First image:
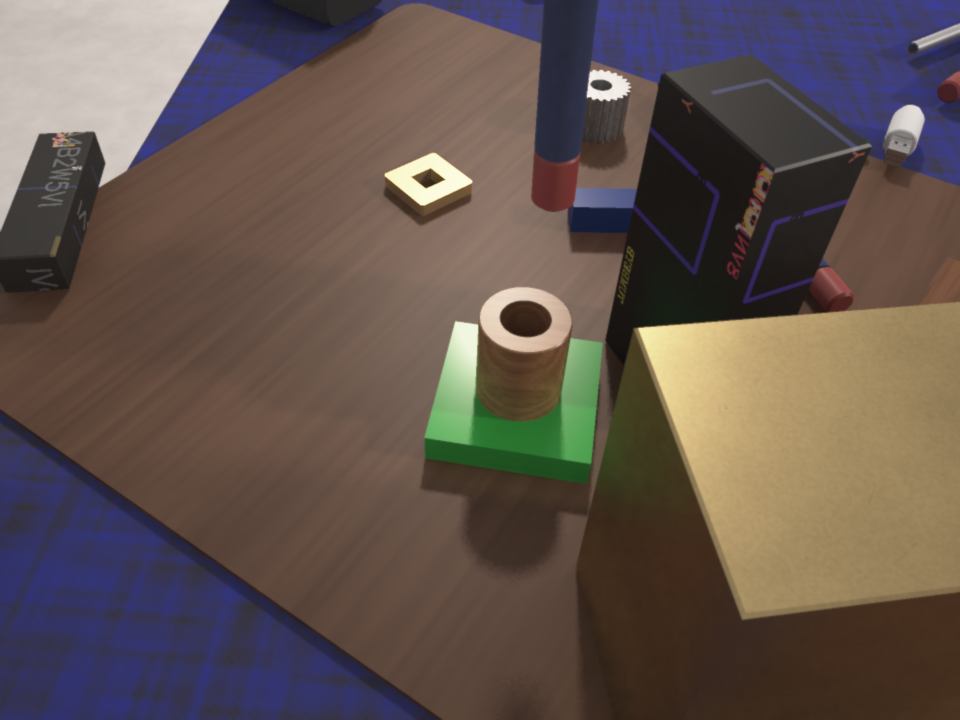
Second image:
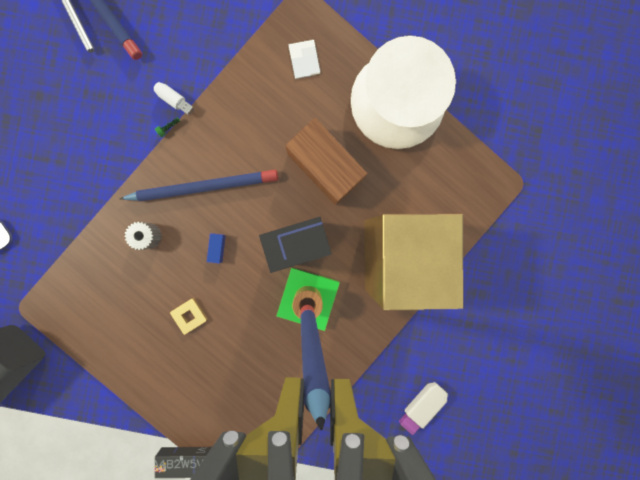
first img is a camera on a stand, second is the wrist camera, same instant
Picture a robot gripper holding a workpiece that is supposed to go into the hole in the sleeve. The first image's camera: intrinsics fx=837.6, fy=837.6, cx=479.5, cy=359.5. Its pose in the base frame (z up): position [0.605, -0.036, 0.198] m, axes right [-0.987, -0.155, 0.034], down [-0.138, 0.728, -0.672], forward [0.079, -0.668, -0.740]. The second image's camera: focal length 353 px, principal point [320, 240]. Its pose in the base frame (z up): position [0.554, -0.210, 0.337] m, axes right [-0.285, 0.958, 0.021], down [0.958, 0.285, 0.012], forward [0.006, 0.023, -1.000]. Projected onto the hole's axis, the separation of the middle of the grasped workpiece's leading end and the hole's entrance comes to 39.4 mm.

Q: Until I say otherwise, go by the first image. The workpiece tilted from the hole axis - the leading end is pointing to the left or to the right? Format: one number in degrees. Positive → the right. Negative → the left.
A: +1.3
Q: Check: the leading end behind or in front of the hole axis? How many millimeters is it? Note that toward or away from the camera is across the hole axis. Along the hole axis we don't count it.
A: Behind, 0.5 mm
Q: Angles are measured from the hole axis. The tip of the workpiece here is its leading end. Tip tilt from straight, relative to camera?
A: 3.0° away from the camera.
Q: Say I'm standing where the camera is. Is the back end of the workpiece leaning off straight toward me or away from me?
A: Toward
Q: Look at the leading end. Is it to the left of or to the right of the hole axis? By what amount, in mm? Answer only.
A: Right, 3.4 mm
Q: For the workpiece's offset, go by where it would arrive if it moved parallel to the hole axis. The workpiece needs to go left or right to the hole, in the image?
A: Left
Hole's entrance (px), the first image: [525, 318]
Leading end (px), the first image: [552, 200]
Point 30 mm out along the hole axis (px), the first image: [534, 231]
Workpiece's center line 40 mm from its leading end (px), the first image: [567, 42]
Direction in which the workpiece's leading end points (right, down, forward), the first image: [0.00, 0.63, 0.77]
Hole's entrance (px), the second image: [307, 305]
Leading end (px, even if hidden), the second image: [307, 311]
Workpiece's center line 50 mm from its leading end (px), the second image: [309, 332]
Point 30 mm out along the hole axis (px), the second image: [306, 313]
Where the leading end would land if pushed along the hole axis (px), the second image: [308, 301]
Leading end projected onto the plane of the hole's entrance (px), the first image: [538, 318]
